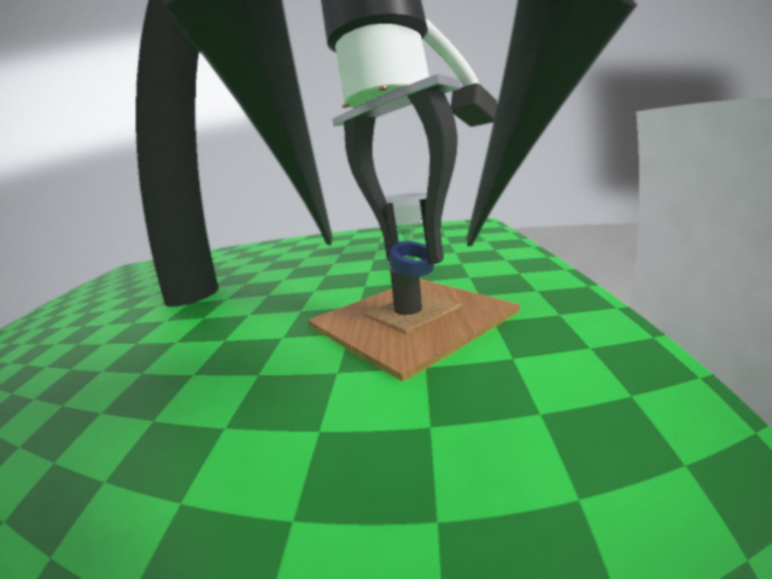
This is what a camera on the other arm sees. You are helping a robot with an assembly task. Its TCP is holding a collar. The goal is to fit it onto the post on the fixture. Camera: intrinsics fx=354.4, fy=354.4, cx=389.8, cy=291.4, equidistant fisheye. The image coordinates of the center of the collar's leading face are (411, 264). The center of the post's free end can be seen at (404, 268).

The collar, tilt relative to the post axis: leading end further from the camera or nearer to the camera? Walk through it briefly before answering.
If it were straight, the collar would be seen about 74° from end-on
It's seen about 59° from end-on
Its tail end leans 74 - 59 = 15° nearer to the camera, so its leading end points further from the camera
Final answer: further
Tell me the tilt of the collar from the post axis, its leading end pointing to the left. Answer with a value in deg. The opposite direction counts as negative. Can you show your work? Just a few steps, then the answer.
Leading end at (411, 264)
10 mm back along its center line: (413, 250)
If it were straight, that would be at (410, 249)
The difference has a component of 3.3 px to the right
At about 1.59 px/mm, that's 3.3 / 1.59 = 2.1 mm
Its tail end leans asin(2.1 / 10) = 12° that way, so its leading end points to the left
Final answer: 12
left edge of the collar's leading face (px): (389, 262)
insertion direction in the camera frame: [0.10, 0.94, 0.34]
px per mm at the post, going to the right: 1.5
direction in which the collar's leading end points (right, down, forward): [-0.10, 0.81, 0.58]
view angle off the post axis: 74 deg
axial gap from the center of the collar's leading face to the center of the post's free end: 4.9 mm
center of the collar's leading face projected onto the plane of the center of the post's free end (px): (412, 271)
